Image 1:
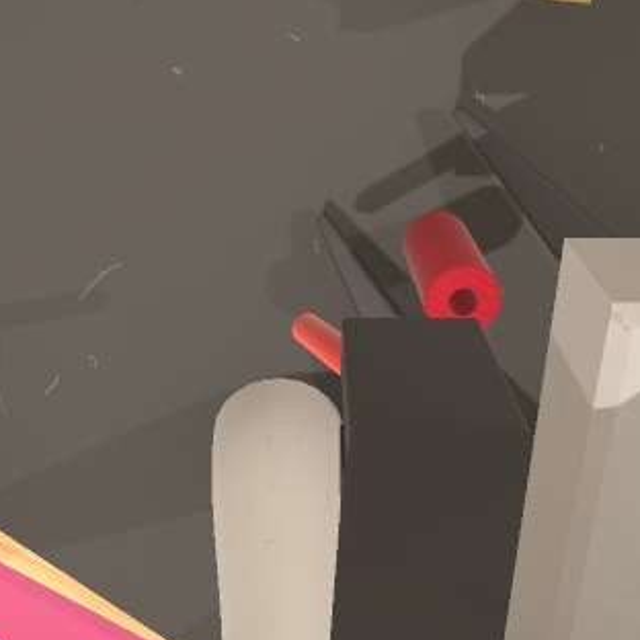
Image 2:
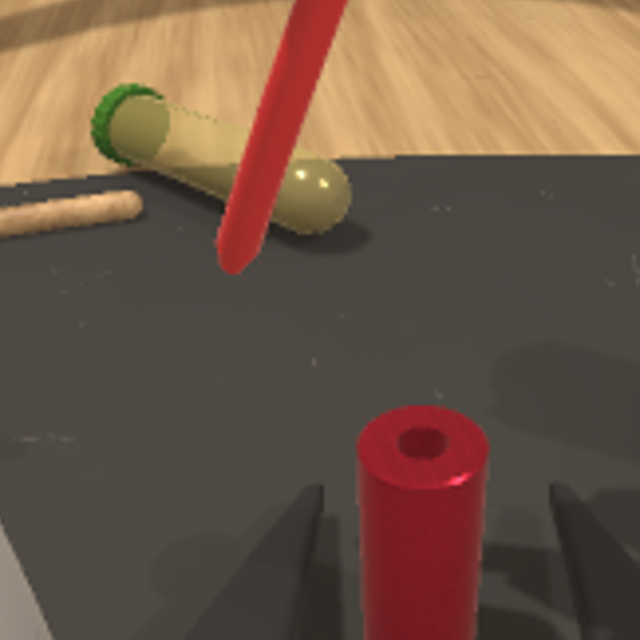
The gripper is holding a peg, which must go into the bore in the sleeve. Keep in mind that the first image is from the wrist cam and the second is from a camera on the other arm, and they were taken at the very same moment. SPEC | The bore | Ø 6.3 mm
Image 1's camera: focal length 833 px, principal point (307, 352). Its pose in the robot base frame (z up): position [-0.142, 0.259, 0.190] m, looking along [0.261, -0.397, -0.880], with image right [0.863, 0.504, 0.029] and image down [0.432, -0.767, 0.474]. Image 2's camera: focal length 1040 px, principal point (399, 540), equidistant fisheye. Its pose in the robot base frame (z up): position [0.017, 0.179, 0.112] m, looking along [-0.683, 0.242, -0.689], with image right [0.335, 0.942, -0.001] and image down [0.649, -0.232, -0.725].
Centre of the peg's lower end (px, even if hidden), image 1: (300, 323)
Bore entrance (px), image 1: (463, 302)
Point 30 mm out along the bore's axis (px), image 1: (496, 374)
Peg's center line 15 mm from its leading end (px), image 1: (327, 344)
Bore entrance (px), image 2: (422, 442)
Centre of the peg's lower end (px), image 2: (230, 267)
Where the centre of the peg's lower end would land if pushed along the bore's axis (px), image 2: (238, 341)
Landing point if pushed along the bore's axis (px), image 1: (299, 298)
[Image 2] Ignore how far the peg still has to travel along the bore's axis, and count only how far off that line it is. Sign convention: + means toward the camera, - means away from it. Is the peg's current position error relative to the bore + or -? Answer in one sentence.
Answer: The error is -.
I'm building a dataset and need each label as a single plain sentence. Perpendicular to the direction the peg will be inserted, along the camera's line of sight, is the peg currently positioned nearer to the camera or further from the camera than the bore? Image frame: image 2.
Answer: It is positioned further from the camera.
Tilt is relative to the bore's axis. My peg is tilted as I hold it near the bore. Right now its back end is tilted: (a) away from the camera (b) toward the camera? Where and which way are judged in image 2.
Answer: b
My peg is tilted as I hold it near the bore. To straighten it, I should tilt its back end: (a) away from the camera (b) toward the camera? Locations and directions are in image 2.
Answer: a
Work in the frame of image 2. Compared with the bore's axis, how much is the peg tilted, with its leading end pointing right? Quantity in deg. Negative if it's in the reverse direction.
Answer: -20
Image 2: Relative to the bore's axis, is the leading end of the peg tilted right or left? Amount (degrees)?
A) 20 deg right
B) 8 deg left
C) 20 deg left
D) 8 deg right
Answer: C
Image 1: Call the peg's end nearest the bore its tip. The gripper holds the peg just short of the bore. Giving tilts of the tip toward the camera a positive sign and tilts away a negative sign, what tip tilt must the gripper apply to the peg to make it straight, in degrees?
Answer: +6°
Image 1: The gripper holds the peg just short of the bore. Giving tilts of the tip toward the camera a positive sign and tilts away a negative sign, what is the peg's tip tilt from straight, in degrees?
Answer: -6°
